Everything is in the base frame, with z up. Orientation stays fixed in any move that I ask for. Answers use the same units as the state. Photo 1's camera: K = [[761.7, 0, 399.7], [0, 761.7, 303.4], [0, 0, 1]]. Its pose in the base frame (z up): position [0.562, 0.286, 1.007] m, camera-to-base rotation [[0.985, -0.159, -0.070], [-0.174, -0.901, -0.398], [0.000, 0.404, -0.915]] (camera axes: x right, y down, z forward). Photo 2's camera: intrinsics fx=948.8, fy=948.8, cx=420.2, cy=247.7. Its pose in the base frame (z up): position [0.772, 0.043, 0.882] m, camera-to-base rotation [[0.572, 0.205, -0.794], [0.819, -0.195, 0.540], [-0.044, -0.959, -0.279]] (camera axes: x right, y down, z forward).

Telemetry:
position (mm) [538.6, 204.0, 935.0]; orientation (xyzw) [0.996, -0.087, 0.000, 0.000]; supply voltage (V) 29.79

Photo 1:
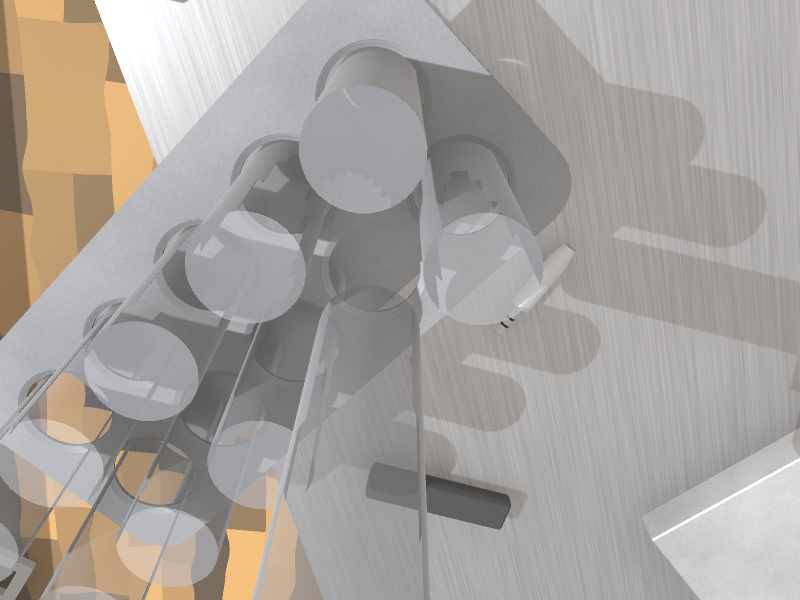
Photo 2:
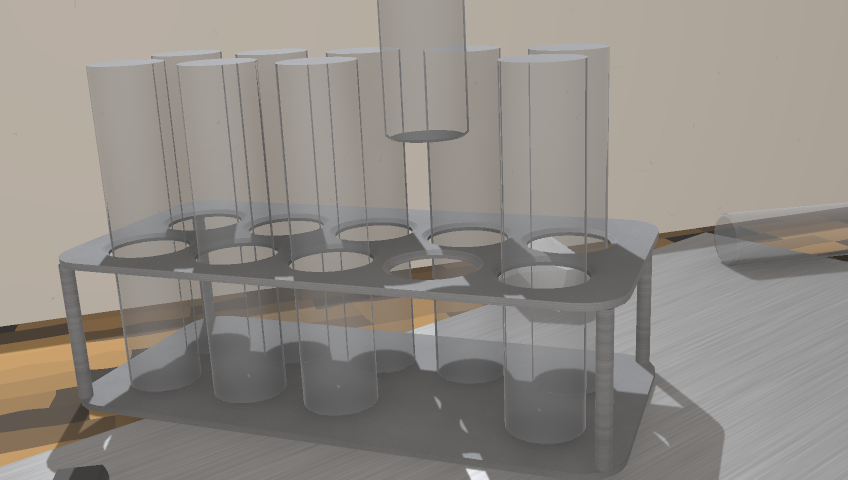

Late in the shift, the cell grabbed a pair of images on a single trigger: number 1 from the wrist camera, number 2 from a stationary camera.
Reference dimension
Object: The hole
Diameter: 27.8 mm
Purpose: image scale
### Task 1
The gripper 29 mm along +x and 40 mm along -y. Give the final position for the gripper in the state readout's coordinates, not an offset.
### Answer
[567.6, 164.0, 935.0]

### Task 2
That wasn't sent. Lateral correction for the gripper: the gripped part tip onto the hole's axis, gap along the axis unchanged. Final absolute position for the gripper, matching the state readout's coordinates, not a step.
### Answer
[538.6, 204.1, 935.0]
